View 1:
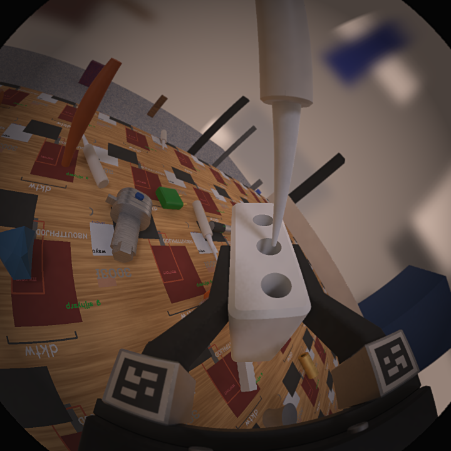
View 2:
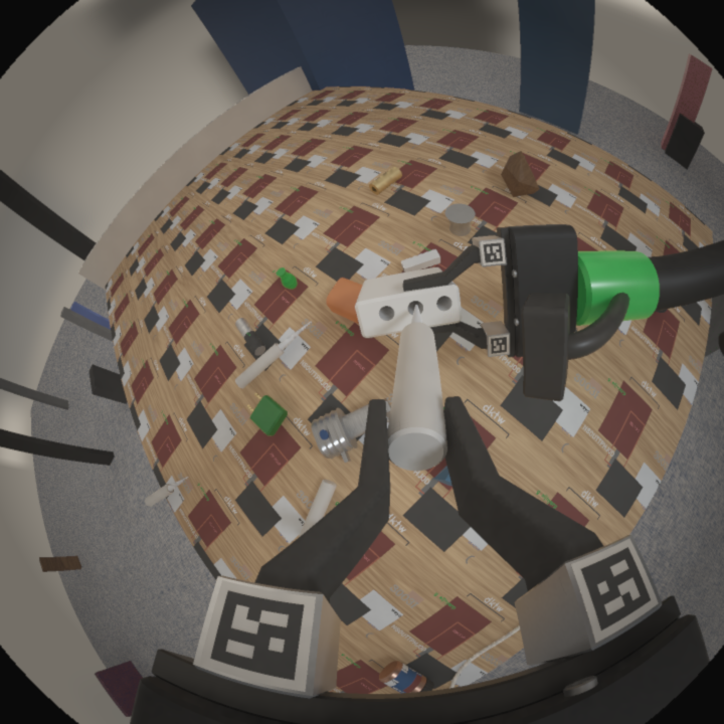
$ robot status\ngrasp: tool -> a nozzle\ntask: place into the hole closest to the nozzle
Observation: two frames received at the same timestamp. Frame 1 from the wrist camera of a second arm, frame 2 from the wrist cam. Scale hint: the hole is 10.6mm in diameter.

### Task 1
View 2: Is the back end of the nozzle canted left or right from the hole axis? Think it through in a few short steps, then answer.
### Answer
Tip at (416,306)
50 mm back along its center line: (417,335)
If it were straight, that would be at (425,336)
The difference has a component of 7.7 px left
At about 2.01 px/mm, that's 7.7 / 2.01 = 3.8 mm
Its back end leans asin(3.8 / 50) = 4° that way, so its tip points right
=> left
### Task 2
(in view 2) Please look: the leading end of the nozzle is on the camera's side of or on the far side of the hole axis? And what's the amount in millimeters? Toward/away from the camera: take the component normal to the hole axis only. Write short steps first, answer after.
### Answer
View 2: tip at (416,306), hole at (415,308)
View 1: tip at (273,245), hole at (269,246)
Let g be the gap along the axis, d the offset away from view 2's camera, and s the offset to the right in view 2
s ≈ 1.0 mm
In view 2 it looks -1.1 mm out along the axis: 0.31 g + 0.95 d - 0.01 s = -1.1
In view 1 it looks 0.7 mm out along the axis: 0.75 g - 0.23 d - 0.62 s = 0.7
Solving: g = 1.3 mm, d = -1.6 mm
=> 1.6 mm to the camera's side
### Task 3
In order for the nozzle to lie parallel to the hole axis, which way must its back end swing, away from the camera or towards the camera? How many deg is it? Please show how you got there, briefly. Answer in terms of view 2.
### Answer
If it were straight, the nozzle would be seen about 18° from end-on
It's seen about 17° from end-on
Its back end leans 18 - 17 = 1° towards the camera, so its tip points away from the camera
=> 1° away
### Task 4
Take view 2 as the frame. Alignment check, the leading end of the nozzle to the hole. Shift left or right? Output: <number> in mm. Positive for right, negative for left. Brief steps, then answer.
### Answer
Tip at (416,306), hole at (415,308)
Gap along the axis ≈ 1.2 mm
Pushed straight in, it lands at (416,305)
Its miss has a component of 1.4 px right
Scale that way ≈ 1.5 px/mm
Offset = 1.4 / 1.5 = 0.9 mm
=> -0.9
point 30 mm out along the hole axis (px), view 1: (277,175)
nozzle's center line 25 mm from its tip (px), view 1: (281,185)
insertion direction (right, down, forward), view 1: [0.04, 0.82, 0.57]
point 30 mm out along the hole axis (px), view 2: (420,324)
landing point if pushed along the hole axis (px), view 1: (273,247)
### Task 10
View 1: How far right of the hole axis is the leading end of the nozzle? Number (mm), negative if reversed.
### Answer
+1.8
